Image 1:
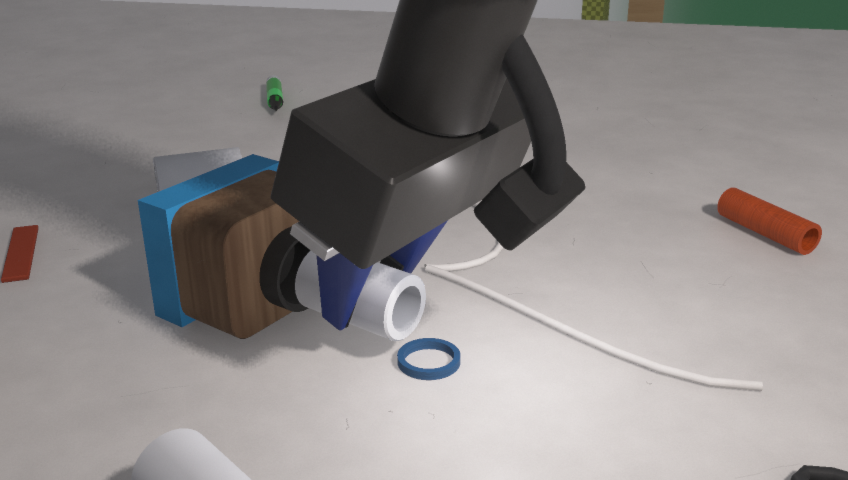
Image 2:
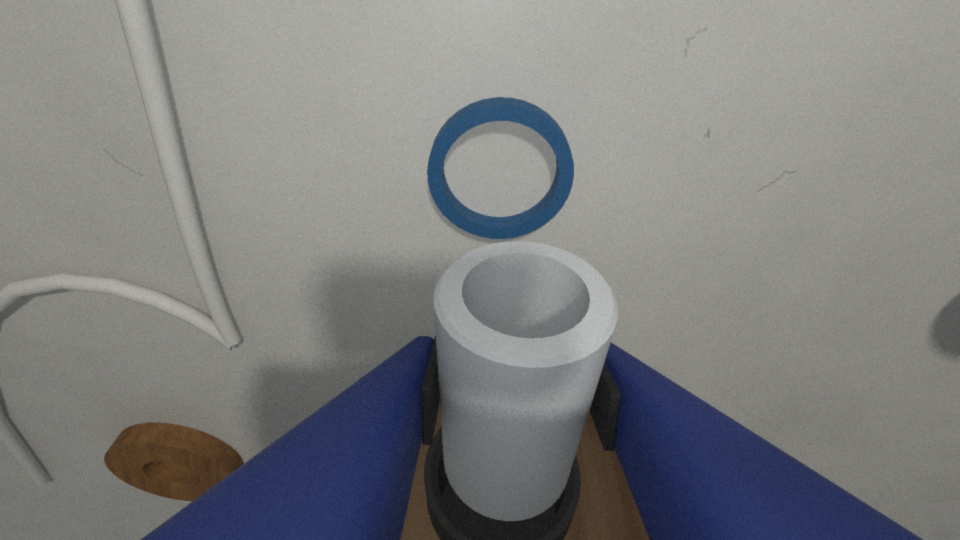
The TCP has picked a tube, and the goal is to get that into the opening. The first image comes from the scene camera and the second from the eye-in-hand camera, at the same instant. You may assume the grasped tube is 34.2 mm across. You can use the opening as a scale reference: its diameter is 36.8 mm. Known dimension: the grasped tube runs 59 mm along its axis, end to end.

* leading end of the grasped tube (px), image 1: [317, 276]
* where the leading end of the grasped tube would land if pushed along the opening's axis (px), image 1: [305, 272]
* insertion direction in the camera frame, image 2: [-0.02, 0.78, 0.63]
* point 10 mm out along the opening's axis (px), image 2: [503, 449]
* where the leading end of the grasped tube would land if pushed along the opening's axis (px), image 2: [504, 469]
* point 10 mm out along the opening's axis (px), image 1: [320, 277]

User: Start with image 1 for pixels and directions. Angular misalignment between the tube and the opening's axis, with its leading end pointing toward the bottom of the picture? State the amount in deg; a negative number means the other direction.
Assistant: 0
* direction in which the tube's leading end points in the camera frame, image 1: [-0.81, -0.25, 0.53]
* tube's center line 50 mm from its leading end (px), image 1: [392, 303]
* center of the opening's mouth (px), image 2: [502, 467]
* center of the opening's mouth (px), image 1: [306, 272]
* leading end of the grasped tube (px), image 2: [506, 453]
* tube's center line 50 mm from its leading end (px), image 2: [521, 325]
